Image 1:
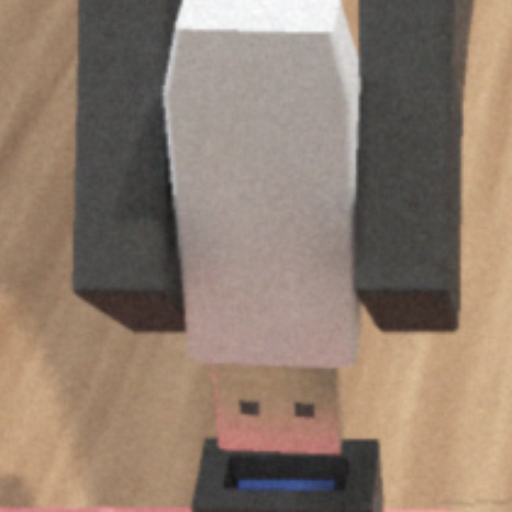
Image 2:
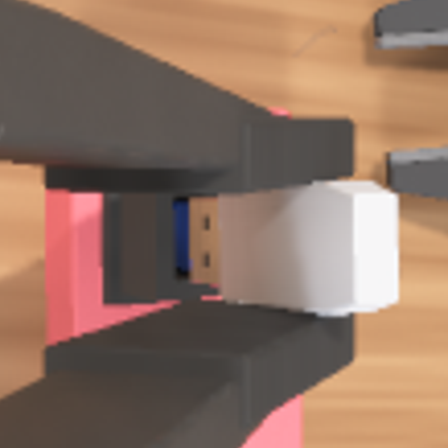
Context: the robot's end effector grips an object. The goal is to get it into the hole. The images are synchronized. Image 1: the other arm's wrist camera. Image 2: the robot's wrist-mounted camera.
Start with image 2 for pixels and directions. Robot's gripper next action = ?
Tilt the object's rear end 3 degrees toward the bottom of the picture, pivoting on its tip. Then push it straight in.
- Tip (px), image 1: (282, 438)
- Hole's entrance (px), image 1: (286, 472)
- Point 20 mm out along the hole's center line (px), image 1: (267, 314)
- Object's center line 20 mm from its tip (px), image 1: (273, 273)
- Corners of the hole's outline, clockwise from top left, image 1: (228, 456), (350, 456), (346, 490), (222, 489)
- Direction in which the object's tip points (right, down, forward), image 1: [0.02, 0.72, 0.69]
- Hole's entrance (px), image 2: (189, 237)
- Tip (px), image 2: (203, 239)
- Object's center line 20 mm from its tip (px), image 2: (269, 243)
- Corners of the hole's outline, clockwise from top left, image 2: (173, 195), (204, 194), (204, 279), (174, 281)
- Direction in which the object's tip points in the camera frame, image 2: [-0.50, 0.05, 0.87]
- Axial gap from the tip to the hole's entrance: 5 mm
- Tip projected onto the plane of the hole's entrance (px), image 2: (189, 237)
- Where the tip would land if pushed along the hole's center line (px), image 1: (286, 472)
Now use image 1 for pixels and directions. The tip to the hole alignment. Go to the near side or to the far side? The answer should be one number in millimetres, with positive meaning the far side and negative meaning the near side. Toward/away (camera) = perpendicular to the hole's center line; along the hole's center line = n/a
0
